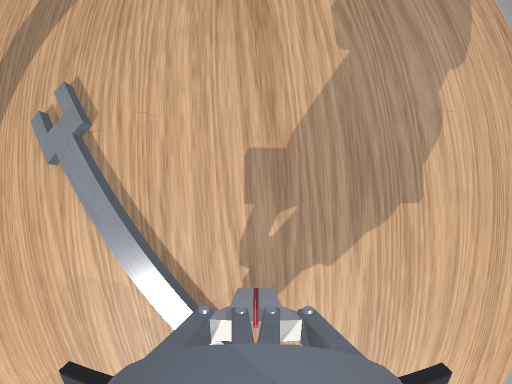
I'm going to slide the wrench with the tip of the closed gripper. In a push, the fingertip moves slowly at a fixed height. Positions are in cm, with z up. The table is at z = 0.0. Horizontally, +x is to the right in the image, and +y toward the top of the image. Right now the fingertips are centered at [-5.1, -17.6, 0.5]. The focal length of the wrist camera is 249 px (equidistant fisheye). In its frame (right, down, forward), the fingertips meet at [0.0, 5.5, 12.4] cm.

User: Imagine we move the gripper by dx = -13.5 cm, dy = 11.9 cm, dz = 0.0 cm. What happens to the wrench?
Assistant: It slides, and turns counterclockwise by about 10° (seen from above).

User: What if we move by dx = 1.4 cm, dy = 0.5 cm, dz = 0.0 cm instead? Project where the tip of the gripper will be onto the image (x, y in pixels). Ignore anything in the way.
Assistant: [282, 287]

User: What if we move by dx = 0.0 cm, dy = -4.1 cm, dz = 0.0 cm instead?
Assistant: [255, 356]

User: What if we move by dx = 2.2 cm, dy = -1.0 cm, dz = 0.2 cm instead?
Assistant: [296, 313]
